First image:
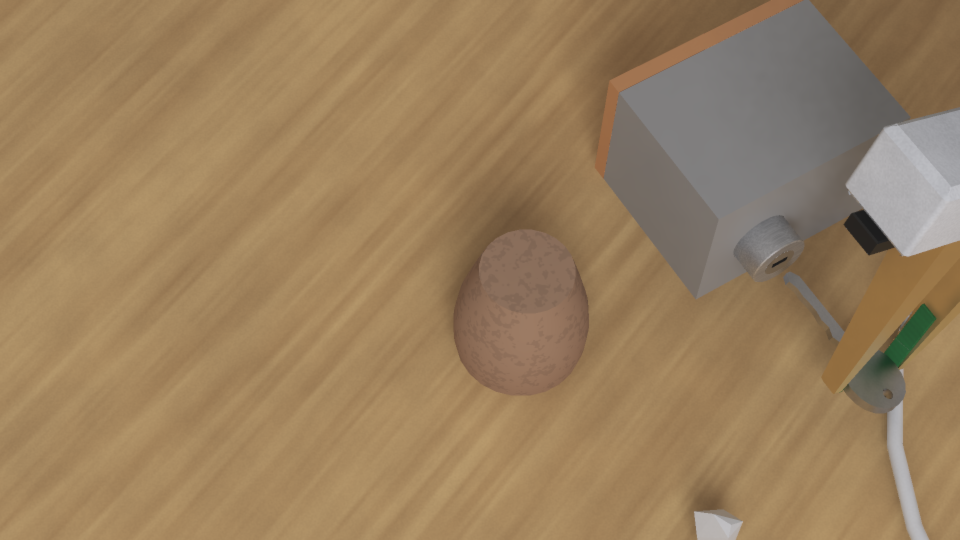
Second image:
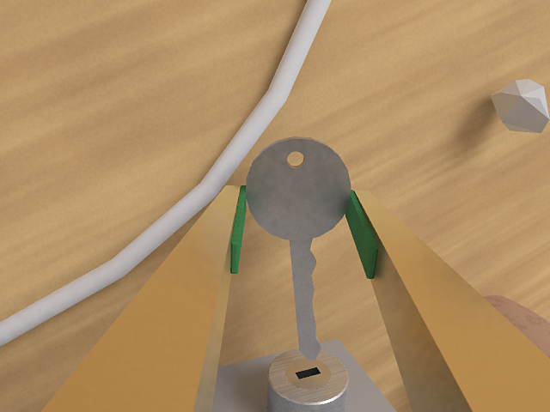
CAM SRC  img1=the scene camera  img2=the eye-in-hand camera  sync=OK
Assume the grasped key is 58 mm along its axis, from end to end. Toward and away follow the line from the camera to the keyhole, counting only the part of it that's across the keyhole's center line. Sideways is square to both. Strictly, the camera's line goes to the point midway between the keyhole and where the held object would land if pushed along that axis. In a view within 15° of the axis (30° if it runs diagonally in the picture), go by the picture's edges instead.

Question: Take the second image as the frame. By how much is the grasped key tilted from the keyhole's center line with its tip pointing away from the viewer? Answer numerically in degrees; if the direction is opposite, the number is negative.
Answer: -4
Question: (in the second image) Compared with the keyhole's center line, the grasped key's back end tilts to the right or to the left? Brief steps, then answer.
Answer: Tip at (311, 357)
50 mm back along its center line: (296, 173)
If it were straight, that would be at (321, 177)
The difference has a component of 25.2 px to the left
At about 4.36 px/mm, that's 25.2 / 4.36 = 5.8 mm
Its back end leans asin(5.8 / 50) = 7° that way, so its tip points to the right
Answer: Left
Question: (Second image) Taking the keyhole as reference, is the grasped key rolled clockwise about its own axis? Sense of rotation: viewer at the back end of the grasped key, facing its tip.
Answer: Yes
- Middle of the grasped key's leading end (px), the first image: (786, 274)
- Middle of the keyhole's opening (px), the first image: (779, 262)
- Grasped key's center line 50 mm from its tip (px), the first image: (878, 388)
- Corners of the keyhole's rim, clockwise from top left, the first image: (772, 264), (787, 256), (786, 259), (771, 268)
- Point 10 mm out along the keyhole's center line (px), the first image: (796, 283)
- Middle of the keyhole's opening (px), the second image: (308, 373)
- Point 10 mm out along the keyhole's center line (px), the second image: (309, 342)
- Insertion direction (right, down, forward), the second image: [-0.01, 0.93, 0.37]
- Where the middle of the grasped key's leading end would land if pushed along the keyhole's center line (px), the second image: (310, 372)
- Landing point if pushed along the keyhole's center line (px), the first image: (777, 263)
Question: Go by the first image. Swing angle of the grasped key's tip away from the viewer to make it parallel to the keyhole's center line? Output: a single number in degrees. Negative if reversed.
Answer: 8
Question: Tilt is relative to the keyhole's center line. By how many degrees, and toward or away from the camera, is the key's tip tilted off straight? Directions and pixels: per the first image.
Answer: 8 degrees, toward the camera.
